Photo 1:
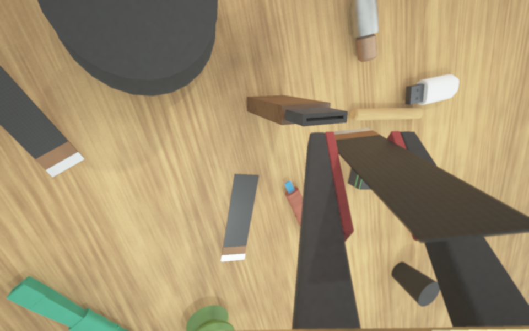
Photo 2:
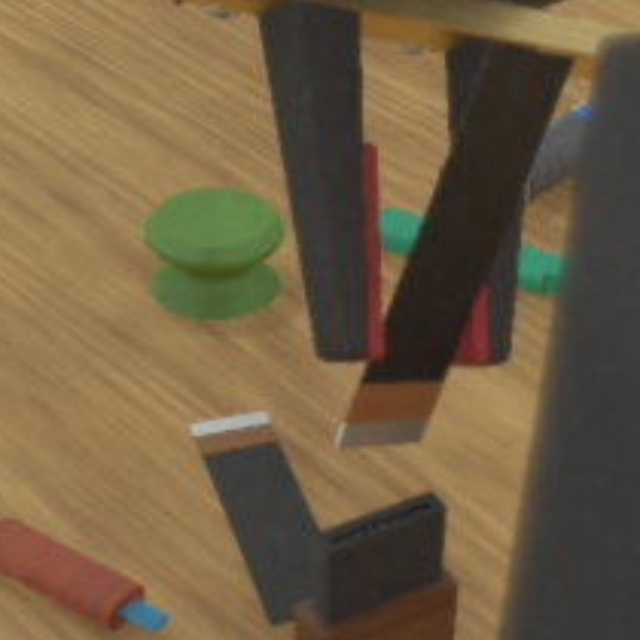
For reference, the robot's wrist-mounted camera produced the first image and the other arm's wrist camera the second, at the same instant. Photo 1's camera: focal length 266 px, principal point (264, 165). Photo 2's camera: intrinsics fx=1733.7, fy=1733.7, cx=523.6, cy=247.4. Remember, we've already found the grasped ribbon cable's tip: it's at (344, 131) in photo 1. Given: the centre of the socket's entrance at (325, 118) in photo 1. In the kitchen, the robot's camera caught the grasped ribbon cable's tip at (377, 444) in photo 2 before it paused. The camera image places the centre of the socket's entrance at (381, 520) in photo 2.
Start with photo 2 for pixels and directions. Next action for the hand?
Swing the grasped ribbon cable's tail end 17.2° left and 12.0° toward the camera, pivoting on its tip. Roll it 6.0° clockwise, as seen from its tail end. Move the grasped ribbon cable 1.0 mm right and 2.3 mm toward the camera. Then guide it straight in.
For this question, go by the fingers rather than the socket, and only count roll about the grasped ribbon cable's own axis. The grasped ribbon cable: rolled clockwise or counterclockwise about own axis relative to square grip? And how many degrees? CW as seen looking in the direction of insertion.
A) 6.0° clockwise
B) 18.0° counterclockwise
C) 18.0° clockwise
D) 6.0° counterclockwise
D
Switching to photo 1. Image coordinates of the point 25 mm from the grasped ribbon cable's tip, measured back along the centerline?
(374, 153)
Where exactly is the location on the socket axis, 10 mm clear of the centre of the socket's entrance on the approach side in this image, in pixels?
(342, 123)
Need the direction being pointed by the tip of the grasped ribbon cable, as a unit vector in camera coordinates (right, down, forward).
[-0.01, -0.34, 0.94]
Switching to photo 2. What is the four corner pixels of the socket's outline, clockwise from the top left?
(328, 537), (427, 500), (432, 504), (332, 542)
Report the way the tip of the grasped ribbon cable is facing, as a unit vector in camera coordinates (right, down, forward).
[-0.36, 0.88, 0.30]
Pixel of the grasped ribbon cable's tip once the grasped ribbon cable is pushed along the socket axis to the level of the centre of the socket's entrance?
(374, 509)
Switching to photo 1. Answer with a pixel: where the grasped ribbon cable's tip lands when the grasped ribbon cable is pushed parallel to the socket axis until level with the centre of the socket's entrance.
(324, 125)
